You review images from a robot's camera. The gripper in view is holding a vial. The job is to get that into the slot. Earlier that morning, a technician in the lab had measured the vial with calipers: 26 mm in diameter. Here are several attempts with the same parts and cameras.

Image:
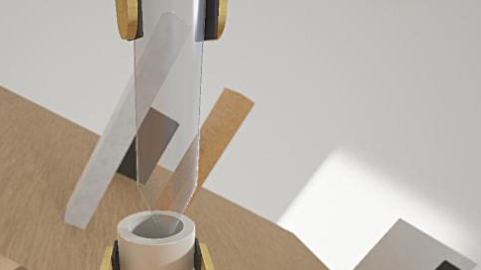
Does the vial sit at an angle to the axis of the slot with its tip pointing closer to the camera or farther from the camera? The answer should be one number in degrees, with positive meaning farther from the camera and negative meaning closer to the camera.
-1
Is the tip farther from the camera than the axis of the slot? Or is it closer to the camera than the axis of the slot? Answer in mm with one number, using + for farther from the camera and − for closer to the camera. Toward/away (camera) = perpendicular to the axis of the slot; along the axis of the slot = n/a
-7
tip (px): (166, 231)
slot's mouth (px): (156, 225)
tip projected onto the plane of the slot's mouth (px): (166, 232)

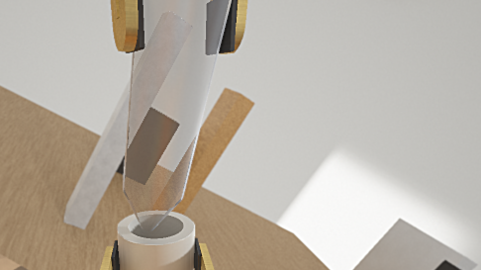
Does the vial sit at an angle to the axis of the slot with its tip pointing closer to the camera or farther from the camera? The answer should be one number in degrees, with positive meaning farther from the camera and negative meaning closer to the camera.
21
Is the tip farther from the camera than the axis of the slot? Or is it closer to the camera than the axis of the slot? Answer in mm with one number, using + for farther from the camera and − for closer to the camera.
-3
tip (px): (147, 226)
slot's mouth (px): (156, 225)
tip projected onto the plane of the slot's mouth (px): (147, 229)

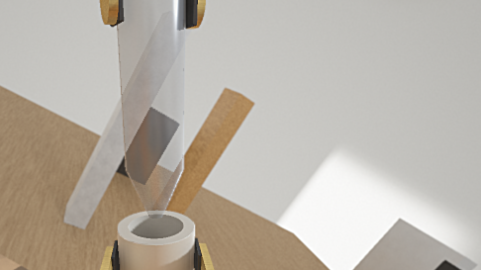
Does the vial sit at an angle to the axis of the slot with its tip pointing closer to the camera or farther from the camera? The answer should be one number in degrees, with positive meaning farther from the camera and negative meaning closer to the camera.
0
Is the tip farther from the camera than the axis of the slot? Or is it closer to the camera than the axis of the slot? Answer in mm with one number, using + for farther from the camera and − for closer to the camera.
0
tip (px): (155, 215)
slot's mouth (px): (156, 225)
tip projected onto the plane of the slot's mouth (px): (156, 225)

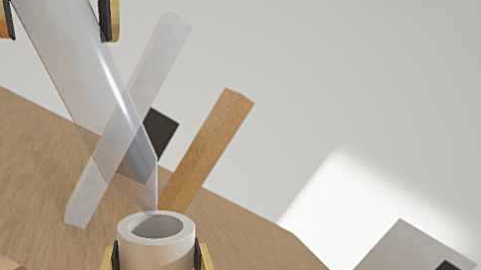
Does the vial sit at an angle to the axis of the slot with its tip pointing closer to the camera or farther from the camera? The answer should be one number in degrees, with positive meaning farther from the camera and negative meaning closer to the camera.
2
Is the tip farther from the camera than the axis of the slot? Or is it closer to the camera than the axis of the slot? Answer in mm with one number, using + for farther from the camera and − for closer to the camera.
4
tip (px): (151, 211)
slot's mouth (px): (156, 225)
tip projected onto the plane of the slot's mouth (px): (151, 222)

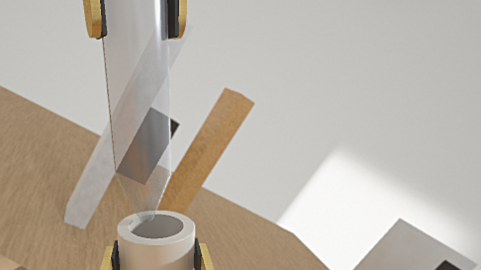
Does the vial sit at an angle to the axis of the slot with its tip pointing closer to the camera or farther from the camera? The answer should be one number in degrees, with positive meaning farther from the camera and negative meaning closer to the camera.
0
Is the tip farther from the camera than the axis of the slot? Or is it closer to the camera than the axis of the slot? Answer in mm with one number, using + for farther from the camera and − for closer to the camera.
4
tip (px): (146, 219)
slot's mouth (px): (156, 225)
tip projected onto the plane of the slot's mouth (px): (146, 222)

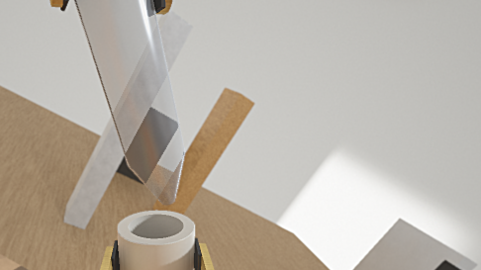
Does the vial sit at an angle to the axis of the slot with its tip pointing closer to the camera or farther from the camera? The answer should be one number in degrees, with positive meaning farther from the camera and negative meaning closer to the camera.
9
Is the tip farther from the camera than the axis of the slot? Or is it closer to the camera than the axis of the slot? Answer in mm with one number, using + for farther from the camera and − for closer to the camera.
2
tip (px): (168, 201)
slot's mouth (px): (156, 225)
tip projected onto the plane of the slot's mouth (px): (168, 223)

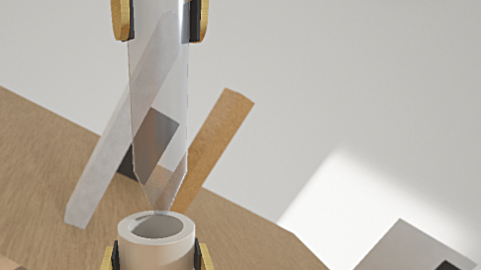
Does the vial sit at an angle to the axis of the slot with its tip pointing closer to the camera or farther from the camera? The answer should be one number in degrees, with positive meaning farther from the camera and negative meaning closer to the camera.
0
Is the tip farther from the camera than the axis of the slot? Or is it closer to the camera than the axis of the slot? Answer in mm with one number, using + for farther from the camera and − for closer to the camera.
12
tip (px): (161, 213)
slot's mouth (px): (156, 225)
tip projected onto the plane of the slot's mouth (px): (161, 215)

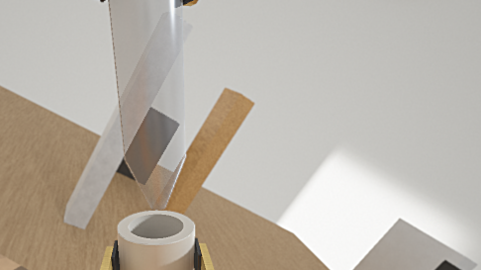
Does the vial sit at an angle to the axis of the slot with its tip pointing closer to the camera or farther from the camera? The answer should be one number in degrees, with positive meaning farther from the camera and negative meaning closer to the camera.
1
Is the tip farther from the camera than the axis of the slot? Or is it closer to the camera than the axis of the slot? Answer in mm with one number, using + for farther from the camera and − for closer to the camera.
-6
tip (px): (158, 207)
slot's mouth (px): (156, 225)
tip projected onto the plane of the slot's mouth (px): (158, 230)
